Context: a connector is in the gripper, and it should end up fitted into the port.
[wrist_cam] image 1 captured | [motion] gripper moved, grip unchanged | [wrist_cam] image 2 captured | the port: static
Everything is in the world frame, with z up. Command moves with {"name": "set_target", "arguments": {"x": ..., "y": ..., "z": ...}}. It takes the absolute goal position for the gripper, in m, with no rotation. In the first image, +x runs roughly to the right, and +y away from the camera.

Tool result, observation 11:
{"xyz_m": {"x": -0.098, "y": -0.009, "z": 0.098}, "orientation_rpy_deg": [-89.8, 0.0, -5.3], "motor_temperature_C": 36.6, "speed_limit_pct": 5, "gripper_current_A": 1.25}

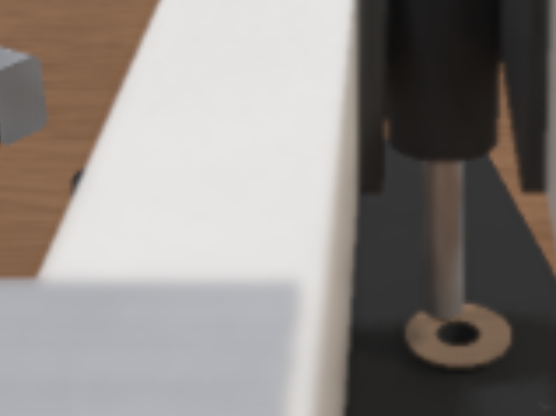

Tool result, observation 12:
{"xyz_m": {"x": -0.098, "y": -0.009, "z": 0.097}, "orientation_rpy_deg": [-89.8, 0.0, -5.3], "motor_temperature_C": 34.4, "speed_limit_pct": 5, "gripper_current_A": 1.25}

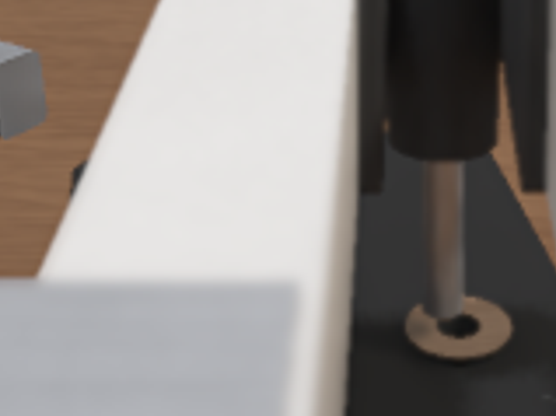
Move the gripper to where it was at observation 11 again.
{"name": "set_target", "arguments": {"x": -0.098, "y": -0.009, "z": 0.098}}

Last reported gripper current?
1.25 A
